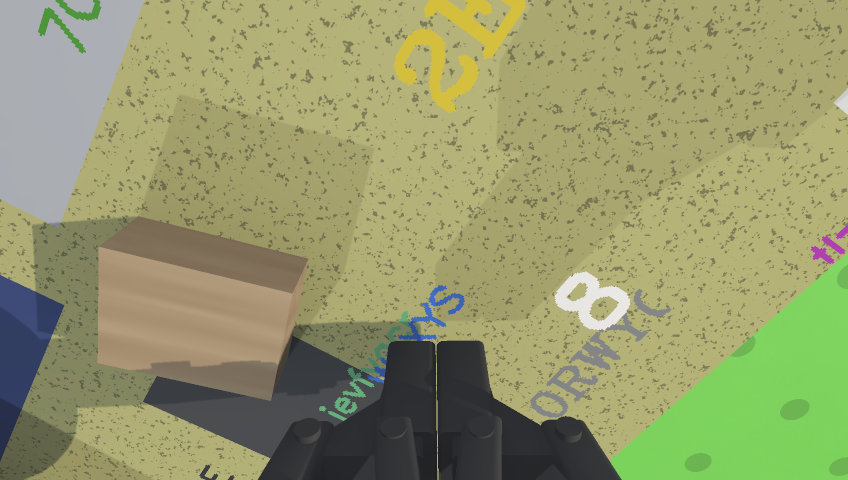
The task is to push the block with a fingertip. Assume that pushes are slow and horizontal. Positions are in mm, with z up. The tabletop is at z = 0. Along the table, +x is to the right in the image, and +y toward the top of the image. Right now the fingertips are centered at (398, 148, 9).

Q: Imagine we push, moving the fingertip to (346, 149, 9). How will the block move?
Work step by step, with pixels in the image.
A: The push goes from (436, 368) to (211, 363).
In the image, it goes mostly left.
The center of mass is at (205, 309). Projected to the push's height, it's at (202, 313).
The push's line passes below the center of mass.
Pushing left, below the center of mass, turns it clockwise.
Answer: It slides, and turns clockwise by about 45° (seen from above).

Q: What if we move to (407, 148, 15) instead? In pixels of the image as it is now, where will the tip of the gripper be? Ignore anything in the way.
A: (479, 385)

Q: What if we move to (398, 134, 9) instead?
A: (435, 413)
